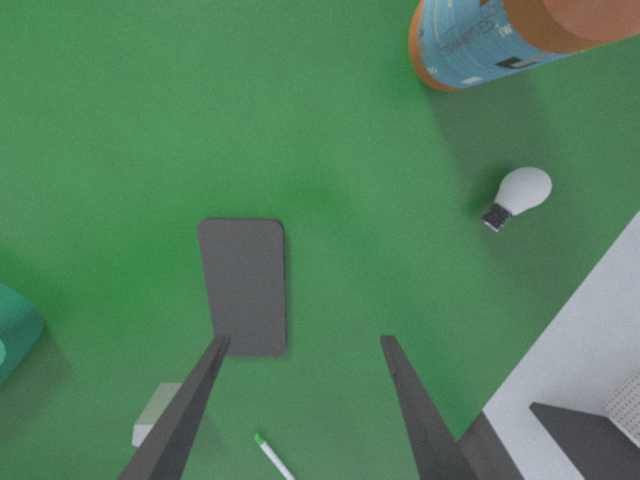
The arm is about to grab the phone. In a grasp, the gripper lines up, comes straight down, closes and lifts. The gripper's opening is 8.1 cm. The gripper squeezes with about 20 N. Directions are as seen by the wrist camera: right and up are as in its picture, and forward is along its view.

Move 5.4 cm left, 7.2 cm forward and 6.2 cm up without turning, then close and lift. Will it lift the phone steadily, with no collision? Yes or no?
Yes

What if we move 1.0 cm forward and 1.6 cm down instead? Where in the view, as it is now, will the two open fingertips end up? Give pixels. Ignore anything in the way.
[237, 358] and [375, 358]

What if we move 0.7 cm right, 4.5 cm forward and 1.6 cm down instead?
[262, 336] and [374, 336]

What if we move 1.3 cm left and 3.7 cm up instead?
[206, 269] and [356, 271]

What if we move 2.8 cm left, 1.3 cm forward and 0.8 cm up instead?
[190, 315] and [327, 316]
